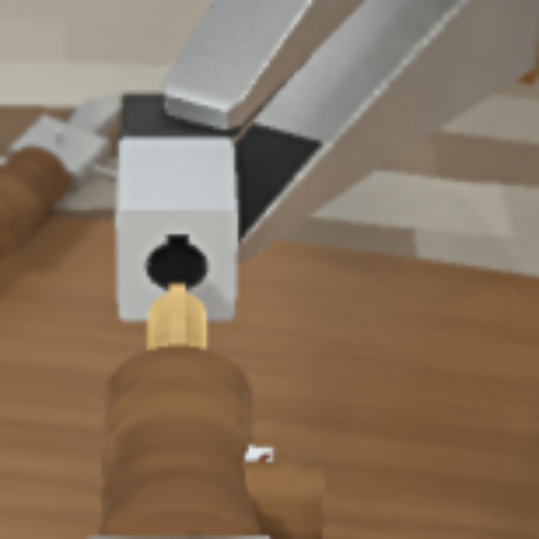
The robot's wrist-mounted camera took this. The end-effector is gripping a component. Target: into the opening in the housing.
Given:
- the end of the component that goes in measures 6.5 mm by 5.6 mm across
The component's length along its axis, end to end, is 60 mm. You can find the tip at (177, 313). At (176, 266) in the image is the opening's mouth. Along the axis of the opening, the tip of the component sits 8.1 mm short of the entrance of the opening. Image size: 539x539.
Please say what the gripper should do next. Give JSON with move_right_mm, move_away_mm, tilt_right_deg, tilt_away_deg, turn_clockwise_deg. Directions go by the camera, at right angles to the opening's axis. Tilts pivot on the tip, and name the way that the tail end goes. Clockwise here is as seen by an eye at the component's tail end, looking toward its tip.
{"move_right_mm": 0.0, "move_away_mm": 0.0, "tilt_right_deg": 0, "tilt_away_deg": 0, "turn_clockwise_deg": 0}
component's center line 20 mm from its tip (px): (178, 446)
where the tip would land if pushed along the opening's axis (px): (176, 266)
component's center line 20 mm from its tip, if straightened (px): (178, 446)
